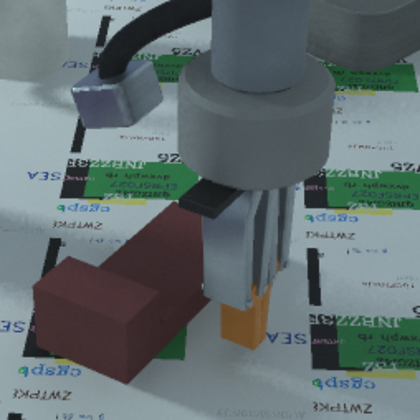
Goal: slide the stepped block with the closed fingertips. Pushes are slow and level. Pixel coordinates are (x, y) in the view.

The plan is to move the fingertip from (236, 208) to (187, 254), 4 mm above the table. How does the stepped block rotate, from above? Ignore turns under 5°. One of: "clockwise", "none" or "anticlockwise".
none
